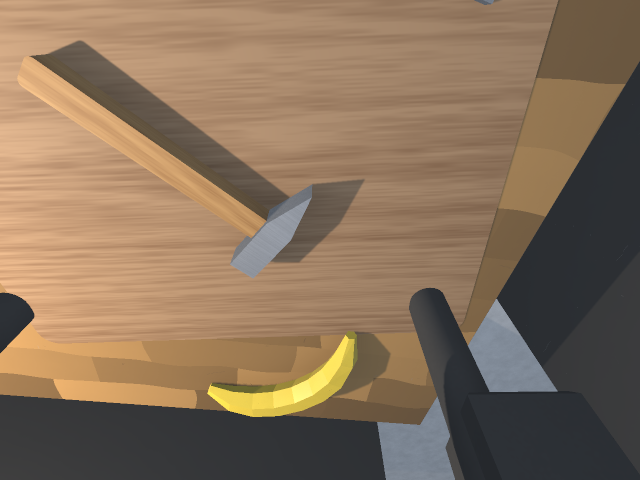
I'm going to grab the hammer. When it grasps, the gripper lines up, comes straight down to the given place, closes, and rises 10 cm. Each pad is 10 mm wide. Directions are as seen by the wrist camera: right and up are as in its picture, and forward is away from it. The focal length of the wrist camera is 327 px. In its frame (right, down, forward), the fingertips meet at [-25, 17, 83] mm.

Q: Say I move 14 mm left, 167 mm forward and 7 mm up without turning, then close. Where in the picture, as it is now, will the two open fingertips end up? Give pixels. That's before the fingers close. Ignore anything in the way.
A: [206, 253] and [331, 252]

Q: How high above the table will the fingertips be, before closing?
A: 11 mm

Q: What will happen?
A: It's held firmly, and lifts cleanly.
